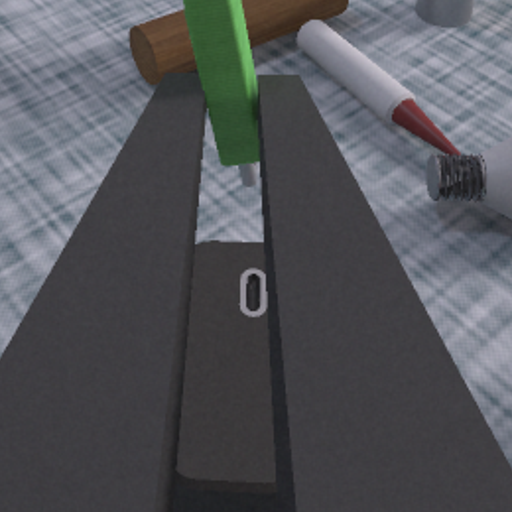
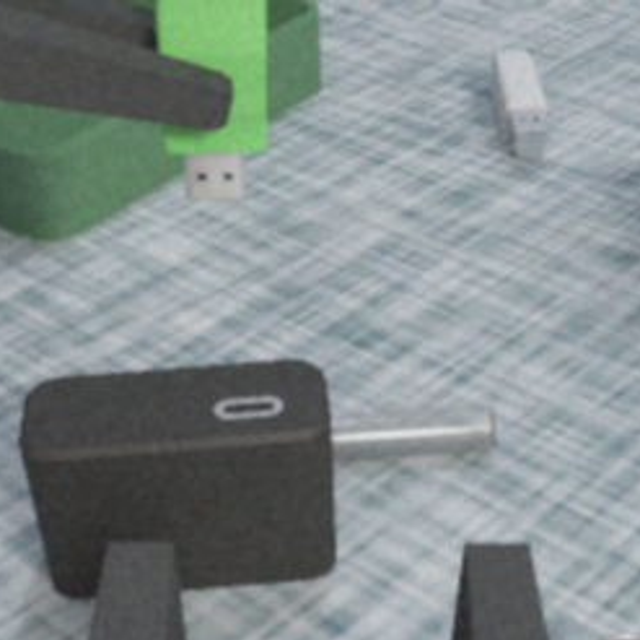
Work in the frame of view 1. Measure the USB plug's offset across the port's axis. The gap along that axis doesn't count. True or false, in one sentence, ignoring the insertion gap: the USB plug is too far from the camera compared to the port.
False, it is not too far from the camera.
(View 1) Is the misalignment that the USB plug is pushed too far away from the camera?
No
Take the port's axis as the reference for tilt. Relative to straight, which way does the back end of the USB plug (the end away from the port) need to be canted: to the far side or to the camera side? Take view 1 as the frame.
Camera side
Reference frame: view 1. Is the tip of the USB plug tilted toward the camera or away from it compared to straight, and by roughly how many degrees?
Toward the camera, 4.0°
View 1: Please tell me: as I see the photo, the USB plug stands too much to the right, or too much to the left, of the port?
Too much to the left
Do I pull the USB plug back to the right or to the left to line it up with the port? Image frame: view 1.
right
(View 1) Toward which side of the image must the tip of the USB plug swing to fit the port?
Left
